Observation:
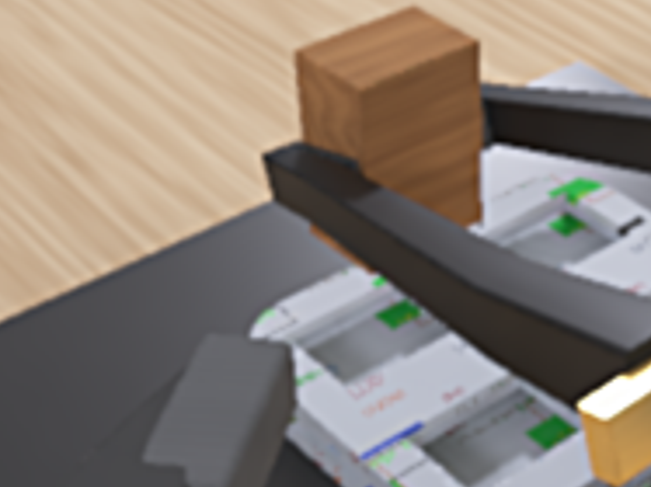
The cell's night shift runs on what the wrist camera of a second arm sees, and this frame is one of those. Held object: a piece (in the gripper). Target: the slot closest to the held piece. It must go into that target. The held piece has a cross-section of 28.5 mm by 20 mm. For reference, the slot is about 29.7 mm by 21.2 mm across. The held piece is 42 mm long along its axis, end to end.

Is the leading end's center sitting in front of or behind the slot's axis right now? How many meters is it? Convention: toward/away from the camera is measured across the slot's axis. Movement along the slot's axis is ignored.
In front, 0.0093 m
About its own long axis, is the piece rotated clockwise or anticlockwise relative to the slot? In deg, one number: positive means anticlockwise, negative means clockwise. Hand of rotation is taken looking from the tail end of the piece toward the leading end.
1
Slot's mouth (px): (375,330)
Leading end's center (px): (397,227)
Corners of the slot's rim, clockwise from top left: (290,336), (400,280), (458,324), (347,384)
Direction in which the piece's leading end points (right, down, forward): [-0.04, 0.83, 0.56]
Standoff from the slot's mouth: 0.0341 m
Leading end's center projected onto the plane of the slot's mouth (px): (407,355)
